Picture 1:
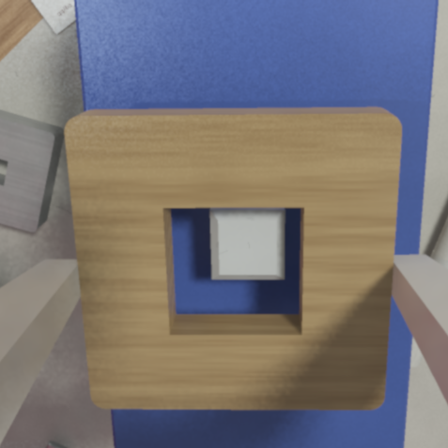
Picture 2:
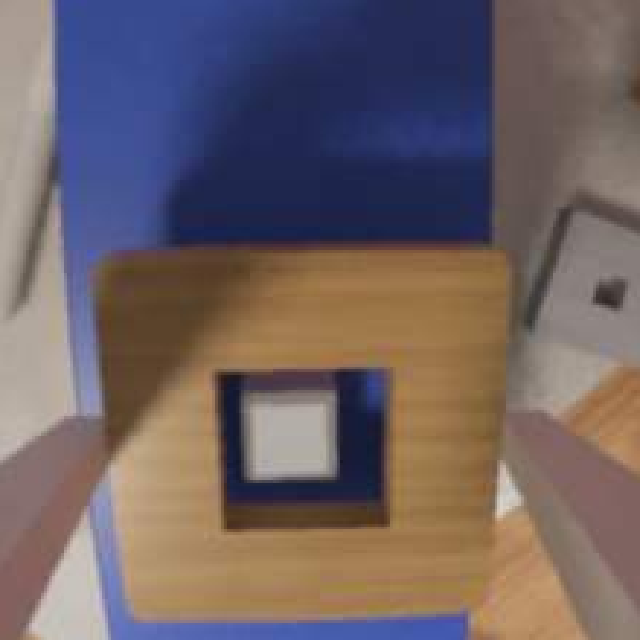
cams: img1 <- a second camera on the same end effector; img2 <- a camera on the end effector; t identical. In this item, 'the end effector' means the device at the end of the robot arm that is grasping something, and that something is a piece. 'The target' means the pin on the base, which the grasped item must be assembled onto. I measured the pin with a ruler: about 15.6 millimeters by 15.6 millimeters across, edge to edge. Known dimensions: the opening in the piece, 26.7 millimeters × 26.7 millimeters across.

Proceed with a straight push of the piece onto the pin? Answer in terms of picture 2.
Yes. It's lined up and straight, so slide it straight on.
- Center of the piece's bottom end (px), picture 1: (236, 256)
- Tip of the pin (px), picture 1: (247, 248)
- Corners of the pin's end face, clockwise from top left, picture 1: (218, 220), (276, 220), (276, 274), (219, 274)
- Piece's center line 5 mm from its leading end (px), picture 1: (235, 264)
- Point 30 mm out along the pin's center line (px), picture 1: (243, 310)
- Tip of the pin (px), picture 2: (289, 440)
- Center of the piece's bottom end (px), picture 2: (304, 430)
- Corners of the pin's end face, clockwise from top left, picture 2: (252, 406), (326, 404), (326, 472), (254, 474)
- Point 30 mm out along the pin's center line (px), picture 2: (291, 524)
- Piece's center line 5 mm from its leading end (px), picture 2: (304, 442)
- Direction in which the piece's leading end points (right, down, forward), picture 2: [-0.04, -0.29, 0.96]
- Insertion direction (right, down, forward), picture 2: [-0.04, -0.29, 0.96]
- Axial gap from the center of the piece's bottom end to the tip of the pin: 0.2 mm
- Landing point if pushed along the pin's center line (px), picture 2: (303, 430)
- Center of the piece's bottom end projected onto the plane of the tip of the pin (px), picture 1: (236, 255)
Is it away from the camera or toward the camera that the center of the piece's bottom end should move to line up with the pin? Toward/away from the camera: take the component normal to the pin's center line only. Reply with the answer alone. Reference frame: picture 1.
Toward
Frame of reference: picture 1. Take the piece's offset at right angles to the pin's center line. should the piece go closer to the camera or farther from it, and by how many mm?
closer to the camera, 1.9 mm
